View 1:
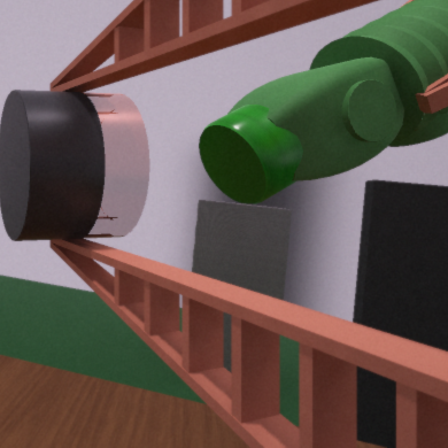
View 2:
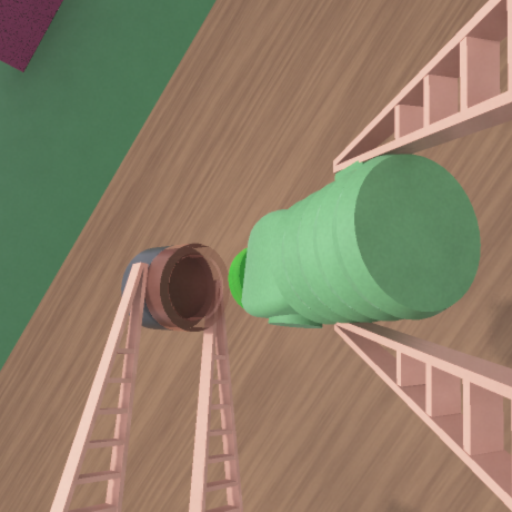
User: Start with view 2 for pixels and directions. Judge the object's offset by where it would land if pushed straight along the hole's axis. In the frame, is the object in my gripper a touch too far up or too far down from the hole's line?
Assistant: up

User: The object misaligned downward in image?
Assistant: No

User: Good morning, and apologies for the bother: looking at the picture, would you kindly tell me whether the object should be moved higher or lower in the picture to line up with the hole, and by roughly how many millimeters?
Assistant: Lower, by 2 mm

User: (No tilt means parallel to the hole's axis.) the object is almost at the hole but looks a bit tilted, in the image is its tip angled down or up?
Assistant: its tip is angled down.

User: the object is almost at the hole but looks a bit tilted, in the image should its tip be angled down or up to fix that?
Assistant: its tip should be angled up.

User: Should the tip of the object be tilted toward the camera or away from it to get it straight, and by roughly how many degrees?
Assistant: Toward the camera, 25°

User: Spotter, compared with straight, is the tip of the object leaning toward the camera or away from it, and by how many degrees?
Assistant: Away from the camera, 25°

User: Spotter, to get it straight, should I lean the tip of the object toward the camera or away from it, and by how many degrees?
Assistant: Toward the camera, 25°
